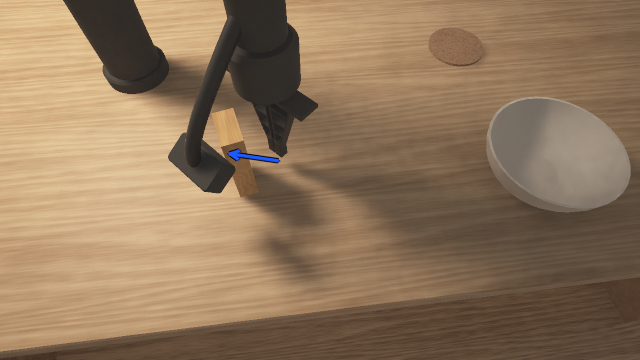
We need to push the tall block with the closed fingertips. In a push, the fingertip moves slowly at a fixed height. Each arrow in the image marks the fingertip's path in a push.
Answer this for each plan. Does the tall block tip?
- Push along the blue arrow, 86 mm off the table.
Yes.
